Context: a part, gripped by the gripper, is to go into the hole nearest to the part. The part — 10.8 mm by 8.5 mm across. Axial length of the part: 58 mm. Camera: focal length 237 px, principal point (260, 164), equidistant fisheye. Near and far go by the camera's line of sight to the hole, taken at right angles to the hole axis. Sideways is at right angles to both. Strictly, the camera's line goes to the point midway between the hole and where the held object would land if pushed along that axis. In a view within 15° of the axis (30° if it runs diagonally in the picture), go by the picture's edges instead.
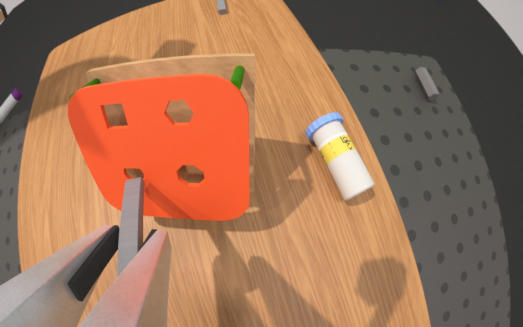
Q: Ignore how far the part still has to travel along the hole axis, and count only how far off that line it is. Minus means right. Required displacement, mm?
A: 3 mm
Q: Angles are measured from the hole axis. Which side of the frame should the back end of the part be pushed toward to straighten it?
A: Left
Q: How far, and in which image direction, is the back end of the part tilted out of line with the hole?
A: 14° to the right
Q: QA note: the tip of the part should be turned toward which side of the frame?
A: Right
